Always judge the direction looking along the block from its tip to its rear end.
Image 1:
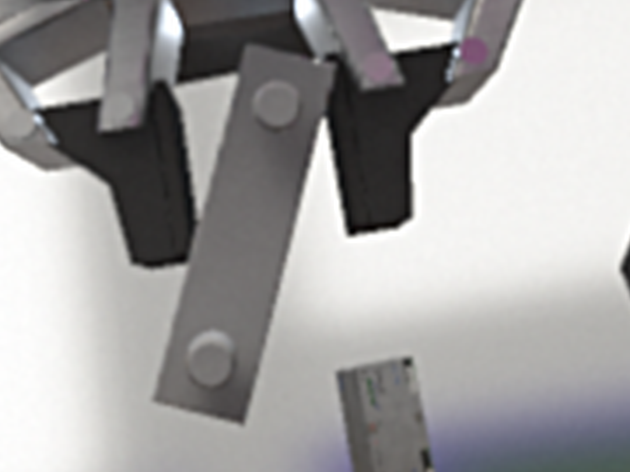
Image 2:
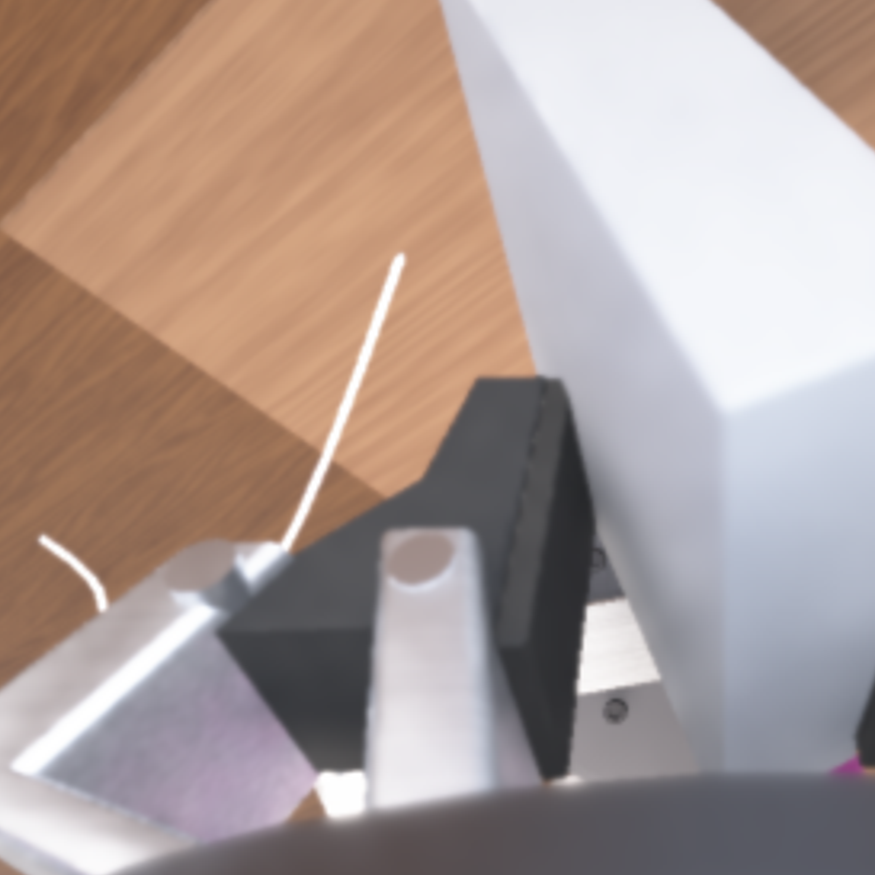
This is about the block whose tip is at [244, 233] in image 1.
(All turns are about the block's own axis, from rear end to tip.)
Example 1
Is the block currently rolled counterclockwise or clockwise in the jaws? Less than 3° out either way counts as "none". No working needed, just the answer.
clockwise

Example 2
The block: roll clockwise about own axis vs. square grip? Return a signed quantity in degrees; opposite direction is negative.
24
